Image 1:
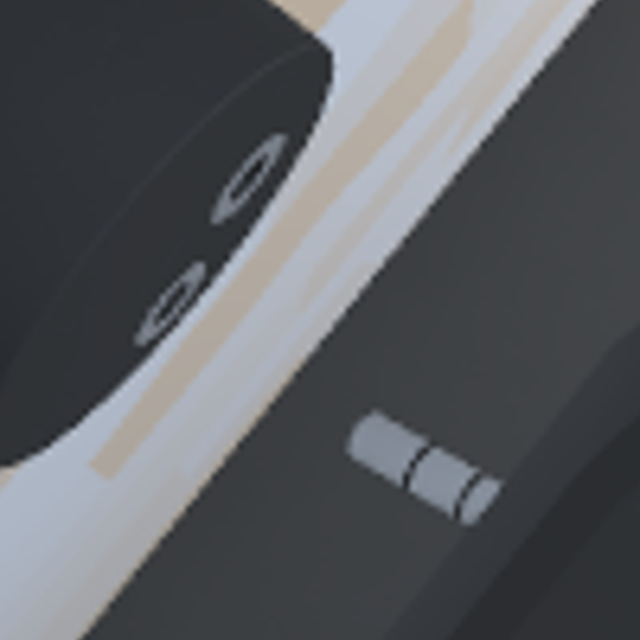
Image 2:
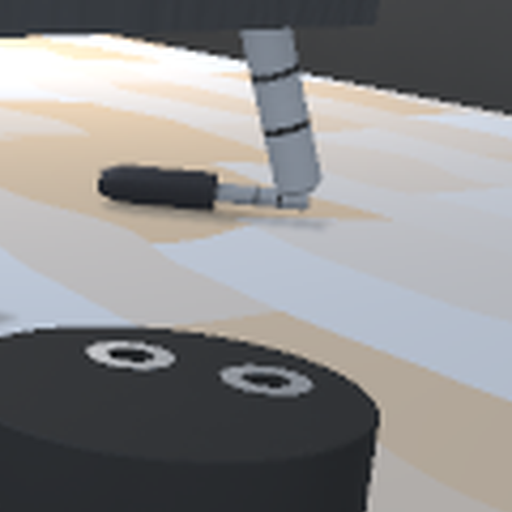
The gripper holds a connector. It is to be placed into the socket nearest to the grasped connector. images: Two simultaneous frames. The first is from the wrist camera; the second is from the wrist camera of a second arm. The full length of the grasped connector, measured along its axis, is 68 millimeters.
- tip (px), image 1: (359, 431)
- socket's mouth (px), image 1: (171, 303)
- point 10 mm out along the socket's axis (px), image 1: (240, 354)
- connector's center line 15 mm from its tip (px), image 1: (458, 489)
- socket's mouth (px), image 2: (266, 379)
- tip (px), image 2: (300, 190)
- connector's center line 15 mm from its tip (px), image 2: (277, 85)
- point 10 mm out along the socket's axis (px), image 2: (275, 311)
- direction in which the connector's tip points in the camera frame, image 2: [0.29, 0.88, 0.38]
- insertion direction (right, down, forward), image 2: [-0.06, 0.95, 0.31]
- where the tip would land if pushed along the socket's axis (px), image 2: (275, 376)
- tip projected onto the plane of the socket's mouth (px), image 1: (179, 299)

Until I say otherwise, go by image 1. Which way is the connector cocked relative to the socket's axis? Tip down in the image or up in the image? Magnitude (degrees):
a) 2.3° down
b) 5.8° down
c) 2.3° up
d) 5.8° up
b

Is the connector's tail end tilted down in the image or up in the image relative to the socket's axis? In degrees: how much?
up, 5.8°

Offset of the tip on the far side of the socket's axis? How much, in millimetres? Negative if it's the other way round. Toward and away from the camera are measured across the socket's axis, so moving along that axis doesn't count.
2.6

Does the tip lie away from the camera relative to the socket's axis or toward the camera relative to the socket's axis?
away

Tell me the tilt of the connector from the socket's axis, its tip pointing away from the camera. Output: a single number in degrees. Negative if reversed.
19.9

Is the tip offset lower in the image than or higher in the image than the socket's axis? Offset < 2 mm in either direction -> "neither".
neither
